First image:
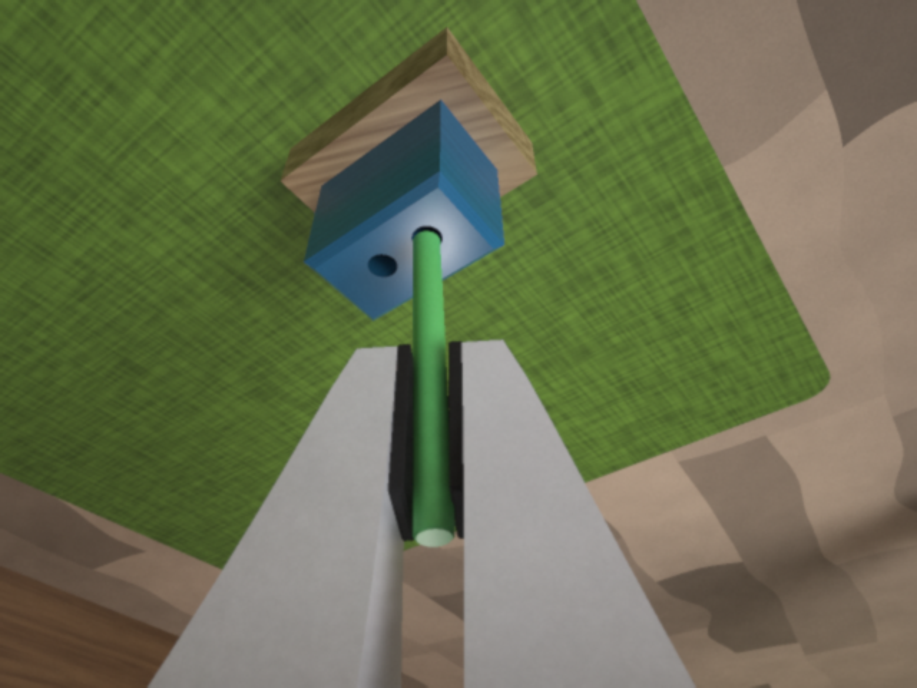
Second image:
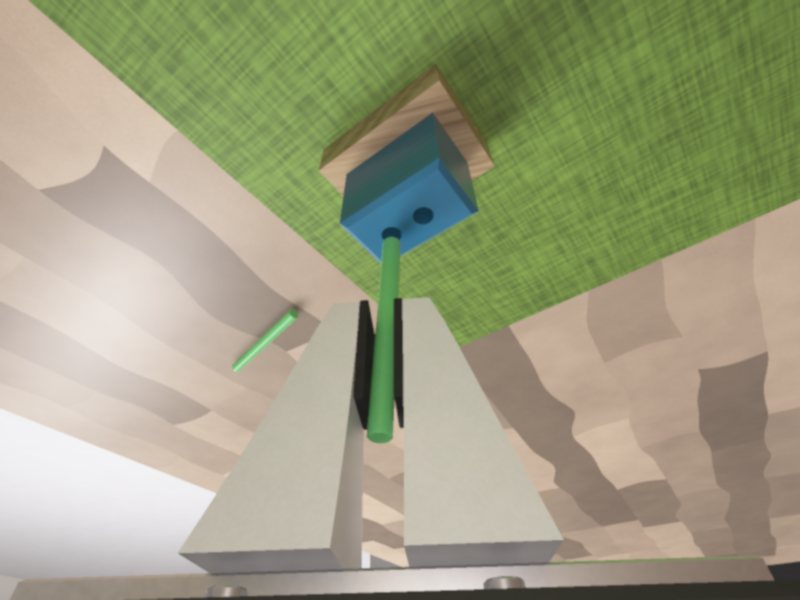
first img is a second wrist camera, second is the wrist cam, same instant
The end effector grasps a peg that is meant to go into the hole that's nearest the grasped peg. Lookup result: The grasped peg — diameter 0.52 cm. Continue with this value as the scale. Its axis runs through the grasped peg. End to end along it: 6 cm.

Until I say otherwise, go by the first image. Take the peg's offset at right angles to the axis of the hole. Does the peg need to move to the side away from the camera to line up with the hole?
Yes
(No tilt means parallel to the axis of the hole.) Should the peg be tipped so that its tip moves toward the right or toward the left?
Its tip should move toward the right.
